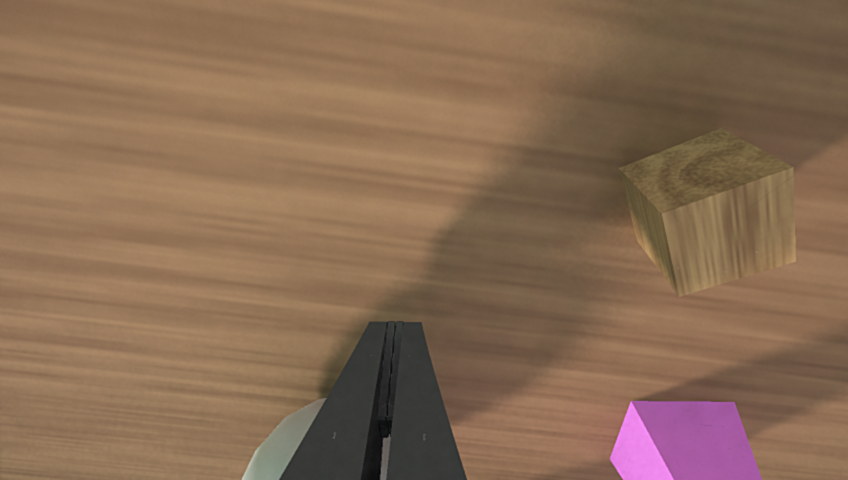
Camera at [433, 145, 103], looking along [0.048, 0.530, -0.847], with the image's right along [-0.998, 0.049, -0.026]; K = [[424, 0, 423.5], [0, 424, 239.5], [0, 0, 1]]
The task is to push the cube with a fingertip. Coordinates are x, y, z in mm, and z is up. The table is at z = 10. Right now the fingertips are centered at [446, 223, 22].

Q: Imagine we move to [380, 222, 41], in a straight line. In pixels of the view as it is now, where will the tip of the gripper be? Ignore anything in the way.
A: [697, 383]

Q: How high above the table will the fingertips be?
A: 31 mm

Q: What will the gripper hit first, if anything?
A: Nothing

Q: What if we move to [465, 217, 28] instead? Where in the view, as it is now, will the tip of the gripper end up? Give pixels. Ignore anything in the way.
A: [314, 329]
